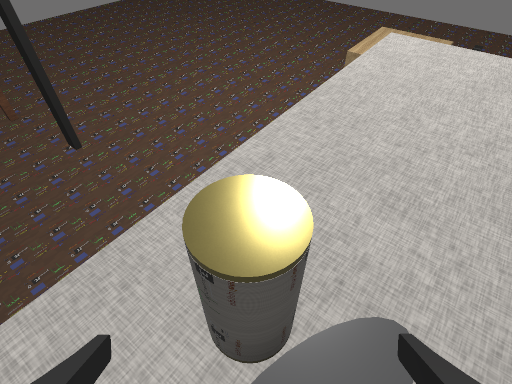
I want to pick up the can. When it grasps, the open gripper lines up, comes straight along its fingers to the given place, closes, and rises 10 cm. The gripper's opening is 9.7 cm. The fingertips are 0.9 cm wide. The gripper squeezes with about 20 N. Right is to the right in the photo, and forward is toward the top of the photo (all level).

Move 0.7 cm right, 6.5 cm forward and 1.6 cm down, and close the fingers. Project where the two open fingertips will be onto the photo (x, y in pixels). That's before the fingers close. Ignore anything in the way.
(175, 224) and (360, 223)

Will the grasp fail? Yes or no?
No
